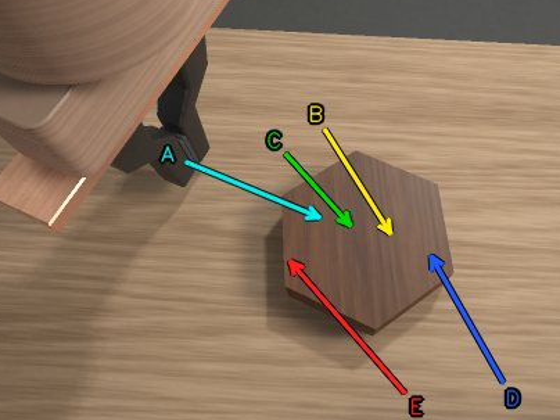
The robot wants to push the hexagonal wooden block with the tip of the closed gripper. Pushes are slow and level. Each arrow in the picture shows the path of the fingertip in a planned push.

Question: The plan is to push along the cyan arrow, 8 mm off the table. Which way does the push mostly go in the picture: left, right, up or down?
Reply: right

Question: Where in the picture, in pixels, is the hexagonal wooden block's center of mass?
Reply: (363, 239)

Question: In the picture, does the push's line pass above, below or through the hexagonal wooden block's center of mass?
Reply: Through it

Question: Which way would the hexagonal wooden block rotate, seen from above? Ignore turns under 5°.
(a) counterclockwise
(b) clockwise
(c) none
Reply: c
